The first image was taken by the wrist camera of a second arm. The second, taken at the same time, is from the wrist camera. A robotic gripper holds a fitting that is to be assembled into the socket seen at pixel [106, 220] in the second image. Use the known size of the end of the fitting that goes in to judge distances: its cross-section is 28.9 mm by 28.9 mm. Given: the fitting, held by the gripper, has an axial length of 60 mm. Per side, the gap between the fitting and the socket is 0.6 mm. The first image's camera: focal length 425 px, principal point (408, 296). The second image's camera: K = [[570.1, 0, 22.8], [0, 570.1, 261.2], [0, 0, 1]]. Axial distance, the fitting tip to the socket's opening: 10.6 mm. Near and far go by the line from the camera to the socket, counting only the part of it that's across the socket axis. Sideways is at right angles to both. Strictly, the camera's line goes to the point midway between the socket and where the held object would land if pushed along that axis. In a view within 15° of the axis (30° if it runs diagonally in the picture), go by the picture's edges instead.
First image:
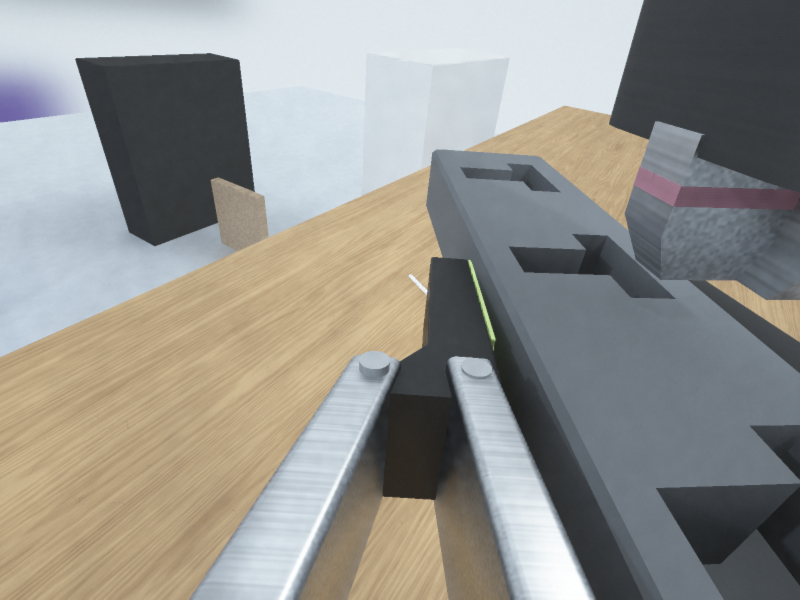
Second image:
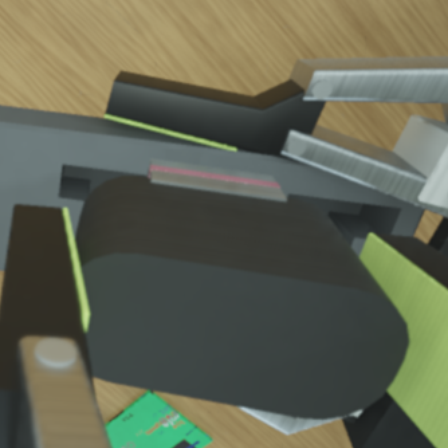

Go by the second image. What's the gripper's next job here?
Tilt the fitting's rear end 3° right, pivoting on its tip. Shift the fitting 24 mm left and 3 mm away from the camera. Then guide it straight in.

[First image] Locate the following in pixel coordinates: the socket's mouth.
(577, 261)

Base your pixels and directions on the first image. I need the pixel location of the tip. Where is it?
(700, 269)

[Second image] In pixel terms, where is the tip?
(193, 209)

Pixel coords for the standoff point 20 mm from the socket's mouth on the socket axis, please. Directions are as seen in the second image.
(106, 248)

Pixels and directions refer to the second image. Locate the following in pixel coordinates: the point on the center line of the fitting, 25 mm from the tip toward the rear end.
(203, 250)

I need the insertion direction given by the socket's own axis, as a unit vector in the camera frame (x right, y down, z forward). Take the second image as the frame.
[0.13, -0.44, 0.89]

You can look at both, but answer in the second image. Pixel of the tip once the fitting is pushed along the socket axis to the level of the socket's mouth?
(188, 195)

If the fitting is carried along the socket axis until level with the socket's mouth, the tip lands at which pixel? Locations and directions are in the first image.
(675, 316)
